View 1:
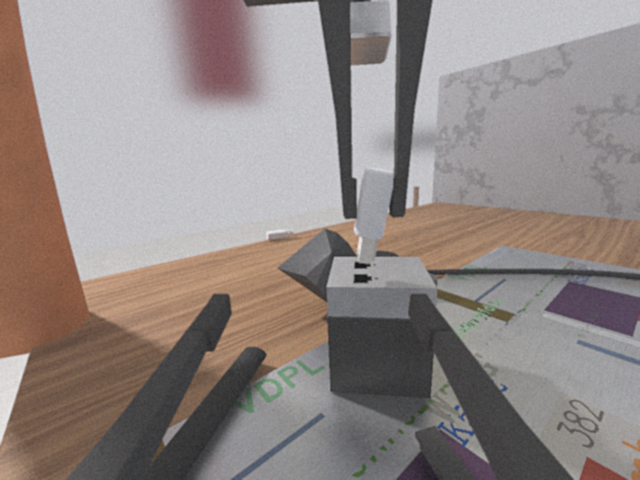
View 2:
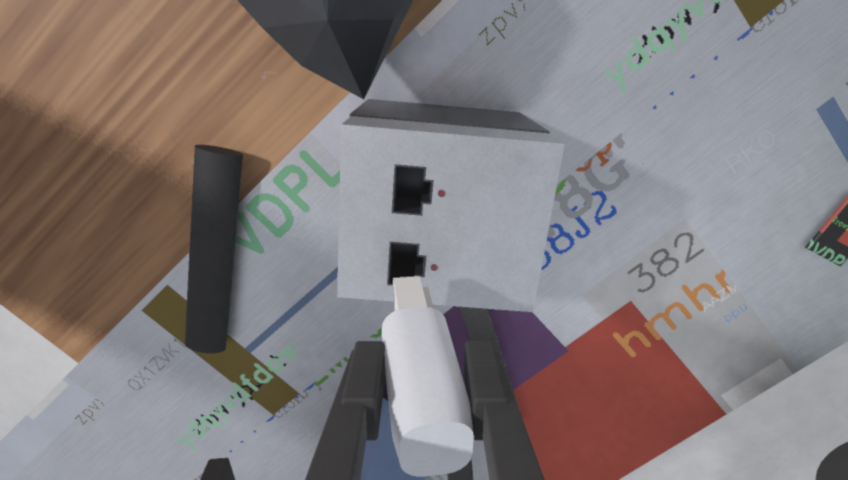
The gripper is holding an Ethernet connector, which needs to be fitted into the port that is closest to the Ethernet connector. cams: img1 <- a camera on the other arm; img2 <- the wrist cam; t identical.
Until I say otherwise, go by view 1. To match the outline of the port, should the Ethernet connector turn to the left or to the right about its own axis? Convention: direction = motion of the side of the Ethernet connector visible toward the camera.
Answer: left
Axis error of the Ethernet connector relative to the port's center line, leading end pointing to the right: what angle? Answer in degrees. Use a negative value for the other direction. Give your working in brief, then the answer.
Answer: Leading end at [363, 258]
30 mm back along its center line: [372, 205]
If it were straight, that would be at [363, 203]
The difference has a component of 9.4 px to the right
At about 2.0 px/mm, that's 9.4 / 2.0 = 4.7 mm
Its rear end leans asin(4.7 / 30) = 9° that way, so its leading end points to the left
So: -9
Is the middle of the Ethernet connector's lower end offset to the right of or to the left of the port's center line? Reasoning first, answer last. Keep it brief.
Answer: Leading end at [363, 258], port at [360, 278]
Gap along the axis ≈ 13.1 mm
Pushed straight in, it lands at [363, 280]
Its miss has a component of 3.0 px to the right
Scale that way ≈ 1.8 px/mm
Offset = 3.0 / 1.8 = 1.7 mm
So: right
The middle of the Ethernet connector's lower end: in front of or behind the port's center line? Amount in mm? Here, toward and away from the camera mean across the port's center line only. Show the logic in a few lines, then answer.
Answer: View 1: leading end at [363, 258], port at [360, 278]
View 2: leading end at [406, 295], port at [403, 264]
Let g be the gap along the axis, d the offset away from view 1's camera, and s the offset to the right in view 1
s ≈ 1.7 mm
In view 1 it looks 10.9 mm out along the axis: 0.92 g + 0.4 d = 10.9
In view 2 it looks 7.8 mm out along the axis: 0.4 g - 0.92 d - 0.02 s = 7.8
Solving: g = 13.1 mm, d = -2.8 mm
So: in front, 2.8 mm
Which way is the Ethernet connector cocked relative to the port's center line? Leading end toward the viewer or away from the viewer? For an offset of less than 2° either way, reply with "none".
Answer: away
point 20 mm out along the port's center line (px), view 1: [360, 244]
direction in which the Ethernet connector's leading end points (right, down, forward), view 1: [-0.09, 0.91, 0.41]
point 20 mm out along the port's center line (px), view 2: [399, 297]
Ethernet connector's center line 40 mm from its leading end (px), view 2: [430, 418]
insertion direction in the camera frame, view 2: [0.00, -0.37, 0.93]
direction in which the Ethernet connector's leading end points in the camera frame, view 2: [-0.14, -0.49, 0.86]
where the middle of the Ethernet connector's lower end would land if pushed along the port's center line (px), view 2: [408, 274]
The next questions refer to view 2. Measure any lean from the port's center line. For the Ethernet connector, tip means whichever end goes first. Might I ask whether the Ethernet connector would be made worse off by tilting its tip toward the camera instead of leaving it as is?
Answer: Yes
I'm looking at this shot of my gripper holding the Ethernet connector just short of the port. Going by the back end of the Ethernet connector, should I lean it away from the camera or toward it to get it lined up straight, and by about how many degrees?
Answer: Toward the camera, 8°
